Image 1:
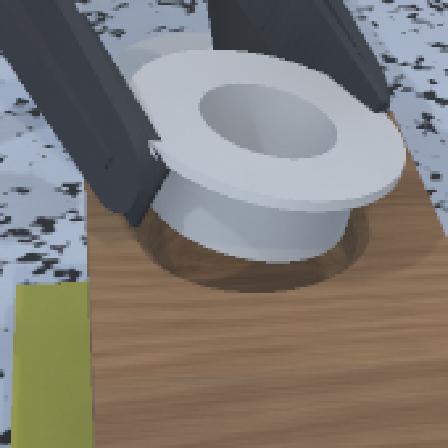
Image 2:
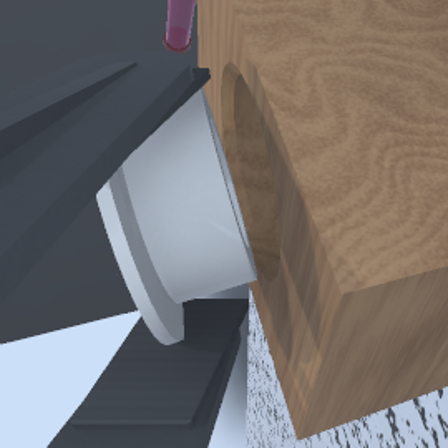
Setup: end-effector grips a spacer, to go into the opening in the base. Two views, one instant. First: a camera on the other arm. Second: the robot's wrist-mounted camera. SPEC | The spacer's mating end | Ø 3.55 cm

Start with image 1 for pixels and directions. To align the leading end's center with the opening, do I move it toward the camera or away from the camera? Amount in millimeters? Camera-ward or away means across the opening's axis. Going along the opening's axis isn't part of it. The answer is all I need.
toward, 2.1 mm
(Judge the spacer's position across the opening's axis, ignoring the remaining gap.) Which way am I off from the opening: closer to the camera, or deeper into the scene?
Deeper into the scene.
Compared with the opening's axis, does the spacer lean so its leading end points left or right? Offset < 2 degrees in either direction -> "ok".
left
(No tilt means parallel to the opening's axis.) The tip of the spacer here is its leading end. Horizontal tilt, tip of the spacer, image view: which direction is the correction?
Right
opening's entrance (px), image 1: [253, 225]
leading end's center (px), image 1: [246, 200]
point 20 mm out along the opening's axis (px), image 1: [257, 123]
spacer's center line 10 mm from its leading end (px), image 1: [260, 151]
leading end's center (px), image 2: [229, 183]
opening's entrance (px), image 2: [247, 173]
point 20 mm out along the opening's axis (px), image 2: [128, 194]
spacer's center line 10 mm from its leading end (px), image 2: [171, 199]
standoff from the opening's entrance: 3.8 mm
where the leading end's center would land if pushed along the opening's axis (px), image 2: [251, 179]
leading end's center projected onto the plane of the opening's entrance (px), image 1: [246, 218]
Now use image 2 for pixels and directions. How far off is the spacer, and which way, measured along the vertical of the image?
1.2 mm toward the bottom
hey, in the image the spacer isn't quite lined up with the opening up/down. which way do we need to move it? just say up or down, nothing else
up
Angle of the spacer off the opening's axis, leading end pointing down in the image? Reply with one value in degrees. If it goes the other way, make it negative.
-5
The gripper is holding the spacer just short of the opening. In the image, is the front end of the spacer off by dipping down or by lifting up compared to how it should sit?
up
